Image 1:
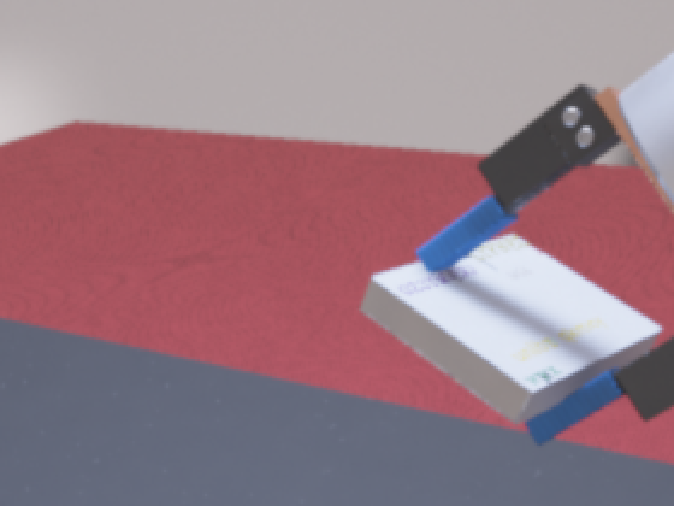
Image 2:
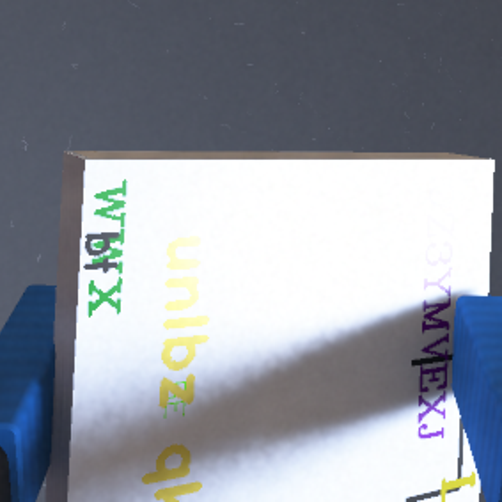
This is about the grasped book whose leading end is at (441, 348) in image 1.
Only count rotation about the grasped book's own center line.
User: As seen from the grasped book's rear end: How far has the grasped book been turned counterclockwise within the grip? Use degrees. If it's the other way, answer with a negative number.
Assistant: -26
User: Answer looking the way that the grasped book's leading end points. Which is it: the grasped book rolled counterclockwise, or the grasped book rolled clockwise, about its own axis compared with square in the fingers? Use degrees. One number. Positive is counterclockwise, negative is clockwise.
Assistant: -26
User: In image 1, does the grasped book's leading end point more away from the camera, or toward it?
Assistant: toward
